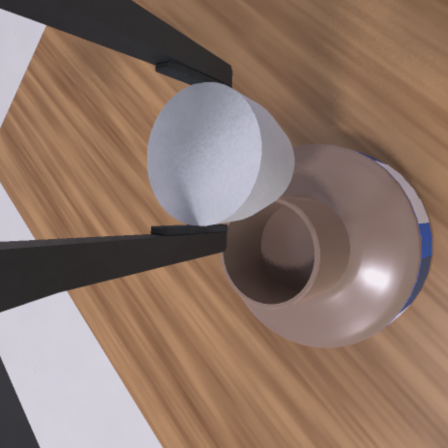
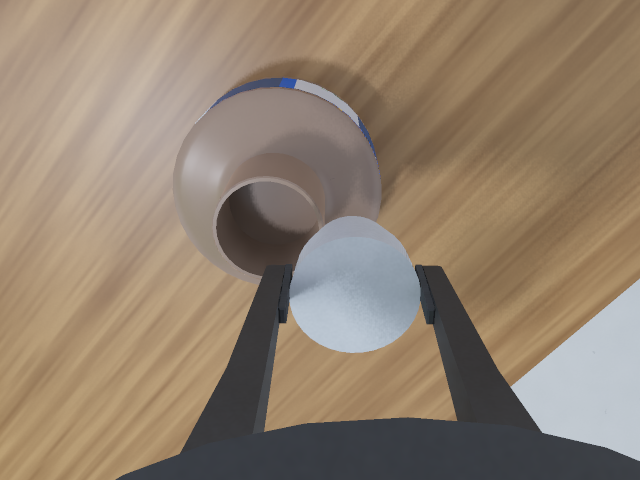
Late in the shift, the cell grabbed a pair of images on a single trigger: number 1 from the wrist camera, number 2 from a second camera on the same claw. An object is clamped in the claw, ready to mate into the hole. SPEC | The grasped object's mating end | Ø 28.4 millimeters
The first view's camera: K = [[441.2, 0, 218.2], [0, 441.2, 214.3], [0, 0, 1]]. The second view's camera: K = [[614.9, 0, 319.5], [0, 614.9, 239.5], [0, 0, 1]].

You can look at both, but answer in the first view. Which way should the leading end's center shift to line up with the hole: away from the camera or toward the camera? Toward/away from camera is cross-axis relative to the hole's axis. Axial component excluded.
away
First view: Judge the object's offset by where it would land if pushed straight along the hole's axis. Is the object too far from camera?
No
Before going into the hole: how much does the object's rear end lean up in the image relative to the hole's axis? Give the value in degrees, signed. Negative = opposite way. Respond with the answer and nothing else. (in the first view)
0.0
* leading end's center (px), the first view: (254, 164)
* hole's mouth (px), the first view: (265, 252)
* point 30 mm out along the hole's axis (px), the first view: (200, 262)
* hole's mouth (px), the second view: (267, 230)
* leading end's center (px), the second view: (352, 255)
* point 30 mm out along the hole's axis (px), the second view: (254, 279)
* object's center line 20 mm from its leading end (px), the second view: (354, 290)
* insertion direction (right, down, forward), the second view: [0.02, -0.40, 0.92]
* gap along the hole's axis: 11.5 mm
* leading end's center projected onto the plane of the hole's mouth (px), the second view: (350, 237)
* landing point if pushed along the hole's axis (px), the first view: (275, 168)
